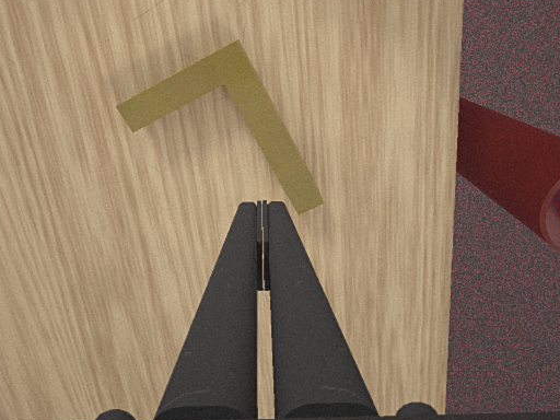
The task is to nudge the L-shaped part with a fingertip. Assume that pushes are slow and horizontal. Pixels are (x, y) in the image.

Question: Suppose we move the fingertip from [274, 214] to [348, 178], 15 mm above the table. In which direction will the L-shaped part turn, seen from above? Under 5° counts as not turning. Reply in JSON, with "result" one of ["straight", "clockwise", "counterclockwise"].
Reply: {"result": "counterclockwise"}
